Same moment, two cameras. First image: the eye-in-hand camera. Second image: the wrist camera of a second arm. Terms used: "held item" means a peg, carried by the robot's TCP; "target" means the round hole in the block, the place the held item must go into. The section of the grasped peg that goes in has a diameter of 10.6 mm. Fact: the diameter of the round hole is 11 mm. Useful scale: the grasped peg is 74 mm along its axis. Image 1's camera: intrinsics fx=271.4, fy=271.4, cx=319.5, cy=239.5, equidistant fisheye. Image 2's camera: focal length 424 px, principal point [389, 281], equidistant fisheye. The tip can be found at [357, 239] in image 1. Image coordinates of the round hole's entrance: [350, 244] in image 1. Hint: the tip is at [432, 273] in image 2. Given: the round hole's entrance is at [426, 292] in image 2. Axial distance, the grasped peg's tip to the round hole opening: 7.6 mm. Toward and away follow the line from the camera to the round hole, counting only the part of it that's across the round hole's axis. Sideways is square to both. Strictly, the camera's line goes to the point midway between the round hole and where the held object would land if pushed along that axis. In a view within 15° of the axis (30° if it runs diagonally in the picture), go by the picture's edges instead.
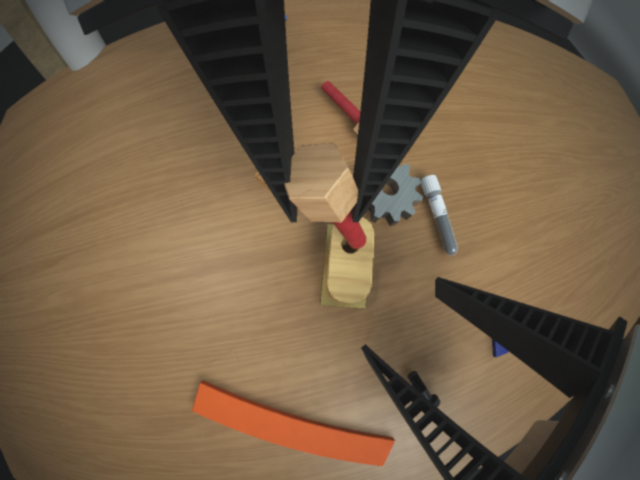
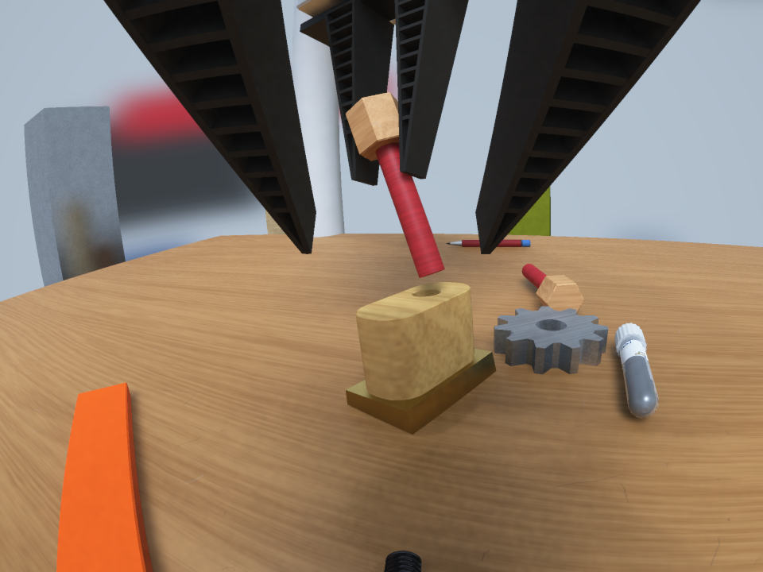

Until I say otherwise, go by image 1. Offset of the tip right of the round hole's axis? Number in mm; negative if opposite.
2
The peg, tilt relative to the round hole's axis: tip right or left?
right
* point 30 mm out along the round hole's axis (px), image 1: [357, 229]
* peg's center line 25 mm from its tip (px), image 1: [347, 223]
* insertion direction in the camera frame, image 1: [-0.01, 0.24, 0.97]
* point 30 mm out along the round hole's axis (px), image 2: [418, 216]
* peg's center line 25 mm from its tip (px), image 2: [411, 213]
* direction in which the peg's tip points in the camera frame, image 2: [0.32, 0.95, -0.06]
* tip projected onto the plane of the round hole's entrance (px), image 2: [433, 292]
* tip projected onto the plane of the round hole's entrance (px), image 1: [355, 242]
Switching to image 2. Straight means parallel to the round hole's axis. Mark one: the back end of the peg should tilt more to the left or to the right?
right
